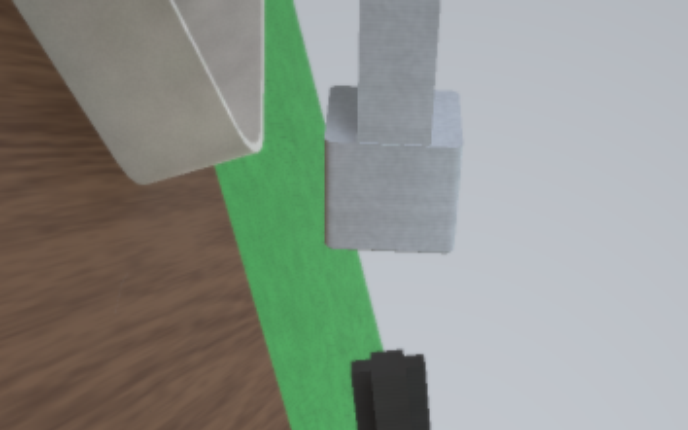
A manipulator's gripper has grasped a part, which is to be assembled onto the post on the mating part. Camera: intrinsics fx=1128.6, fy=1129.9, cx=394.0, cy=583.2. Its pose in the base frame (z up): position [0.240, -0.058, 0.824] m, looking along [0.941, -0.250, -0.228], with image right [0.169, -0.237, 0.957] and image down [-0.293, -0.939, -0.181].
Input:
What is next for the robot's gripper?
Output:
Tilt the part's back end 6.8° to the left and 14.7° away from the viewer, pivoting on its leading end. Turn it 2.8° anticlockwise, as seen from its back end. Shift the part 1.8 mm to the left and 4.5 mm away from the viewer. Then guide it straight on.
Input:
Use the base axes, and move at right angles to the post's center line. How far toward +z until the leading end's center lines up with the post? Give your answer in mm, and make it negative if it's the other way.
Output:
-2.4
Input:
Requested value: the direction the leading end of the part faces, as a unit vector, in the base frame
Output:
[0.46, -0.83, -0.33]
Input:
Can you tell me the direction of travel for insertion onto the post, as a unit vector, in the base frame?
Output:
[0.25, -0.95, -0.19]
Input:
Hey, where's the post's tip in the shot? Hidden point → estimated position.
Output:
[387, 363]
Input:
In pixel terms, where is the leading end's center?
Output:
[389, 220]
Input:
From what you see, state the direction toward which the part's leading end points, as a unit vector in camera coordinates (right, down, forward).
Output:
[-0.04, 0.70, 0.71]
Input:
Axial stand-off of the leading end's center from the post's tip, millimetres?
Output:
18.7 mm
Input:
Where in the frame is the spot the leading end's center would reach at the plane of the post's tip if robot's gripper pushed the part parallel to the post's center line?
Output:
[403, 374]
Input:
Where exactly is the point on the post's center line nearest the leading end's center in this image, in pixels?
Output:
[373, 213]
